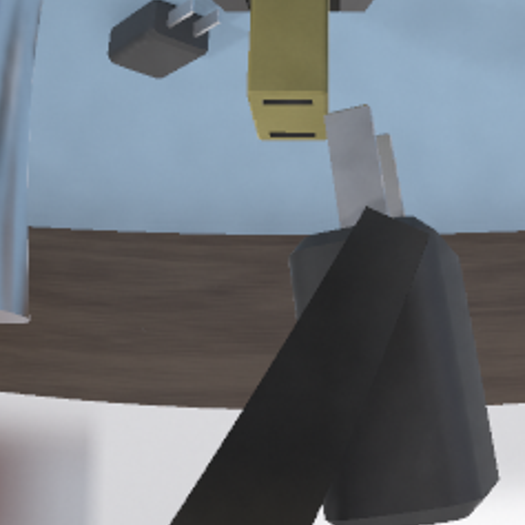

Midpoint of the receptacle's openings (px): (290, 119)
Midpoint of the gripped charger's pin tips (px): (358, 124)
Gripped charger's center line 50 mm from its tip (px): (416, 481)
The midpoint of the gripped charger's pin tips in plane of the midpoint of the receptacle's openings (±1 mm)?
Yes
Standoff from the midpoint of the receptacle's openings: 0.001 m
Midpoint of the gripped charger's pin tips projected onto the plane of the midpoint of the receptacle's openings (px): (358, 119)
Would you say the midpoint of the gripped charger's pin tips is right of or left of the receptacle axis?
Right
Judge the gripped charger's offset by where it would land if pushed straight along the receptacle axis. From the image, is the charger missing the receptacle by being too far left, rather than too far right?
No
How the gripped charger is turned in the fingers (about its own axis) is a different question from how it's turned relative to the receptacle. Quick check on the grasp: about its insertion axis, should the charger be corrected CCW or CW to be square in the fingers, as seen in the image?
CW
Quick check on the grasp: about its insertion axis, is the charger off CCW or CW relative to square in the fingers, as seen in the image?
CCW
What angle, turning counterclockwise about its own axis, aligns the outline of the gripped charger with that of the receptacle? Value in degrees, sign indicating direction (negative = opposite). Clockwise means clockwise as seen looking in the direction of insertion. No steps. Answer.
-16
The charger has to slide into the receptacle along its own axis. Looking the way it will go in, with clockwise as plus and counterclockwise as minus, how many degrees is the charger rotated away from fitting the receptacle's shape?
-16°
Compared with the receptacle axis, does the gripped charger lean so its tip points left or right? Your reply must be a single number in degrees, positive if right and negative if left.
-8
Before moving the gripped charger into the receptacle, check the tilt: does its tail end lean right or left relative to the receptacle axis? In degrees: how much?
Right, 8 degrees
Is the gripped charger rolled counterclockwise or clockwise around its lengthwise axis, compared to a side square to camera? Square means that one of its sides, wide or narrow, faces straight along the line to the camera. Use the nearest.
Counterclockwise
